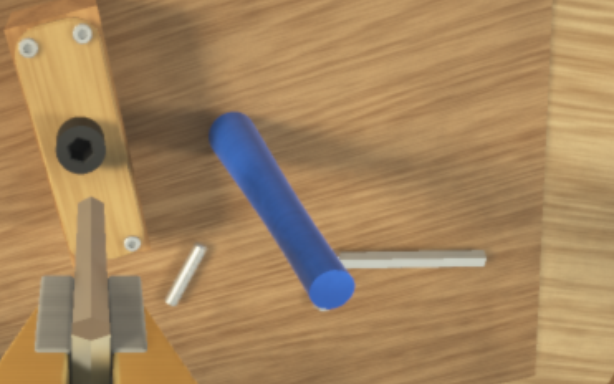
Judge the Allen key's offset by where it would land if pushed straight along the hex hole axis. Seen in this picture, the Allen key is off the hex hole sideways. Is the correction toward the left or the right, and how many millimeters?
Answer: Toward the left, 2 mm
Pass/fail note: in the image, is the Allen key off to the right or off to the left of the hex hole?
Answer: Off to the right
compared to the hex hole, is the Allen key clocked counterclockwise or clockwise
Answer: clockwise
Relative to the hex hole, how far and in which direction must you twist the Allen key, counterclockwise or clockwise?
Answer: Twist it 14° counterclockwise.
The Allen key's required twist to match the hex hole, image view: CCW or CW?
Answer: CCW
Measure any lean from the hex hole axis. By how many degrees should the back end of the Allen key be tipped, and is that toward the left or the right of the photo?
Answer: 2°, toward the right.
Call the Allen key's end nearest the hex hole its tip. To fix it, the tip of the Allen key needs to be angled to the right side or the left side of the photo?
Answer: It needs to be angled to the left side.
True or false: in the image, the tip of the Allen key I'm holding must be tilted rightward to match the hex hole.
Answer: False
